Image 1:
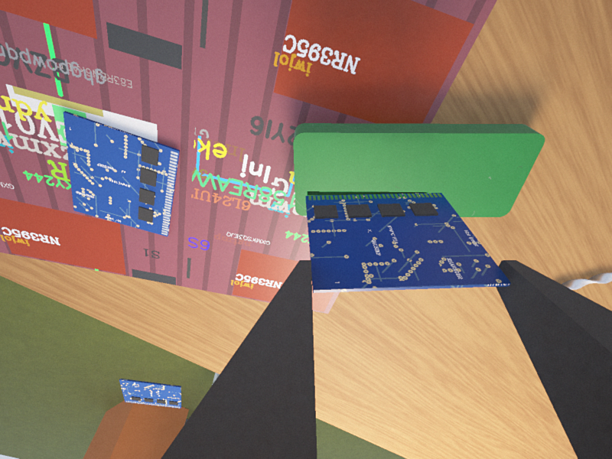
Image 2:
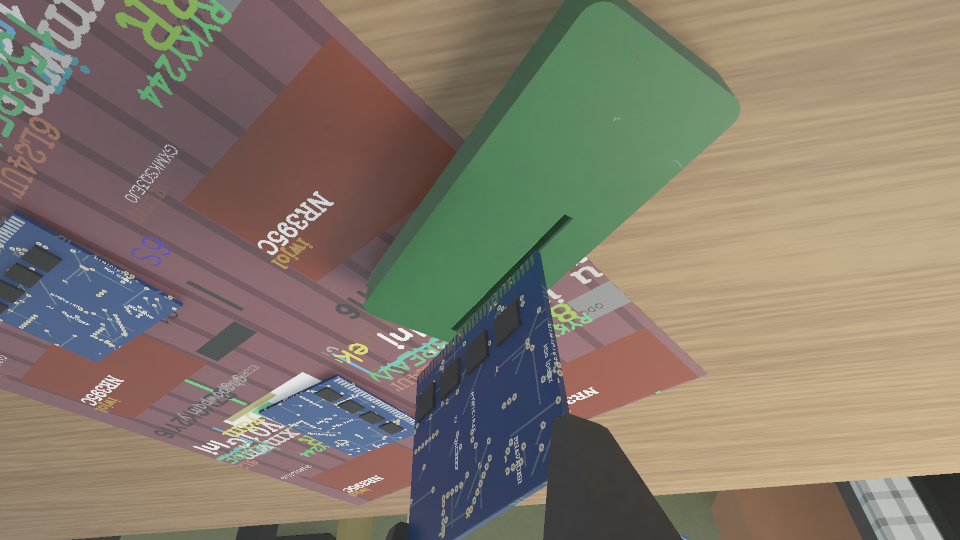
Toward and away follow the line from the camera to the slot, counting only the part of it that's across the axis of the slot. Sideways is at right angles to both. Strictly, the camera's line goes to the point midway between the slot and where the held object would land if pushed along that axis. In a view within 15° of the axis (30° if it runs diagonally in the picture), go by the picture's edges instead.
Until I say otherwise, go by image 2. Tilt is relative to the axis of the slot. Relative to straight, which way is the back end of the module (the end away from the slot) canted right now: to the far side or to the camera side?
Camera side
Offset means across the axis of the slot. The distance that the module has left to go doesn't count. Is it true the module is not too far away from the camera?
Yes
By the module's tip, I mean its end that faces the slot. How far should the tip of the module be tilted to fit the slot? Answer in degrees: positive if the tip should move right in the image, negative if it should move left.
+2°
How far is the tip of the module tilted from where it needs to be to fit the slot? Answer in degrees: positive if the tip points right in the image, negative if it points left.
-2°
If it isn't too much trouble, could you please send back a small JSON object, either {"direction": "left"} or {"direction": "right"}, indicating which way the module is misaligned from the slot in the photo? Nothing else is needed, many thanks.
{"direction": "left"}
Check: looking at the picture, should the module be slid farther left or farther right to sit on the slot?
Farther right
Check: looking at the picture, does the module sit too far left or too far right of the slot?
Too far left
